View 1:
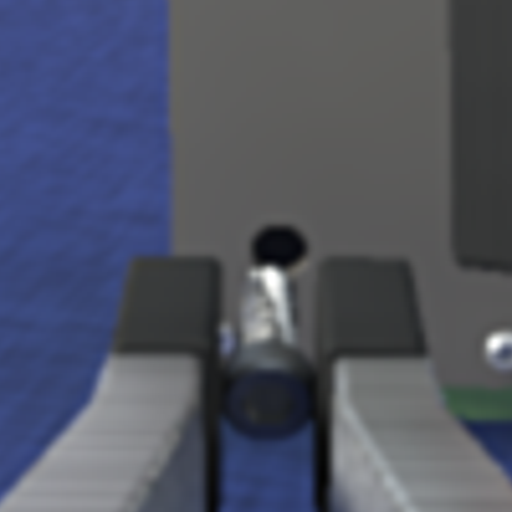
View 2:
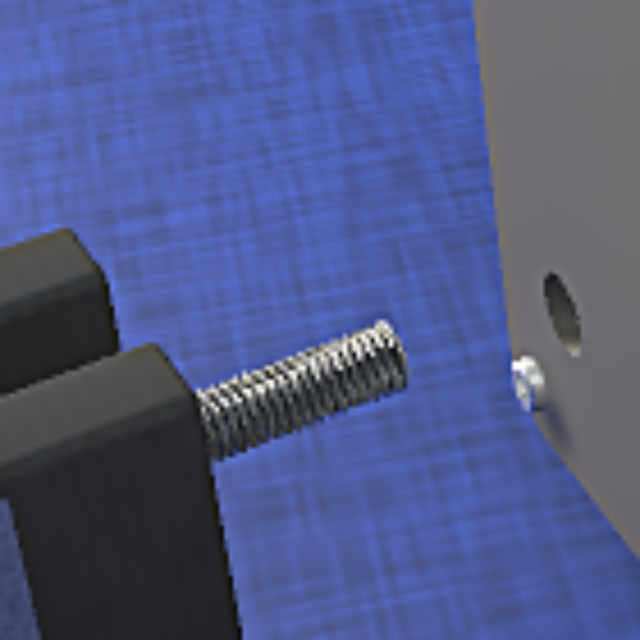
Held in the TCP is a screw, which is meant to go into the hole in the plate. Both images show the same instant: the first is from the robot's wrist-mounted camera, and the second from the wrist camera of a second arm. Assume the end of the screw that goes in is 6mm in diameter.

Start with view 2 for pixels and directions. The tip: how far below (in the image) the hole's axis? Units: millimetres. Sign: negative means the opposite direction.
-1

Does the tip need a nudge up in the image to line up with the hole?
No

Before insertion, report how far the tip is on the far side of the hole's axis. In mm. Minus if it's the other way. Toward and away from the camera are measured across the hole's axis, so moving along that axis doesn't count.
-1

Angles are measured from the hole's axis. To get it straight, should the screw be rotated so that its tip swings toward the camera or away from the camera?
Toward the camera

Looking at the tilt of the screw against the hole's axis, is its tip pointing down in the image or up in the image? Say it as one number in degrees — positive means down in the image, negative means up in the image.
-2
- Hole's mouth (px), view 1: (279, 251)
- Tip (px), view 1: (269, 291)
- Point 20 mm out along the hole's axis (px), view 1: (266, 323)
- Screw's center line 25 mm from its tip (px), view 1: (268, 398)
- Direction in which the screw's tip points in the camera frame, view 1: [0.01, -0.40, 0.92]
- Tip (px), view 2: (394, 354)
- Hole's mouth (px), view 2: (562, 313)
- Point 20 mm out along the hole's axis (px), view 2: (335, 390)
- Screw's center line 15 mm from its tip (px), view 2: (222, 421)
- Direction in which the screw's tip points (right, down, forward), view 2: [0.87, -0.30, 0.39]
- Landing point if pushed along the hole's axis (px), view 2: (560, 298)
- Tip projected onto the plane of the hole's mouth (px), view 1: (278, 240)

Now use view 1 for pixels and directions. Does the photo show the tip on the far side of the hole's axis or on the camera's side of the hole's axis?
Camera's side

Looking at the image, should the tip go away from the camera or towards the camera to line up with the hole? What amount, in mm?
Away, 1 mm

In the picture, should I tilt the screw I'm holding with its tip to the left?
No

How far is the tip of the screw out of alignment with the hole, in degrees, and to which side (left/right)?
4 degrees, left
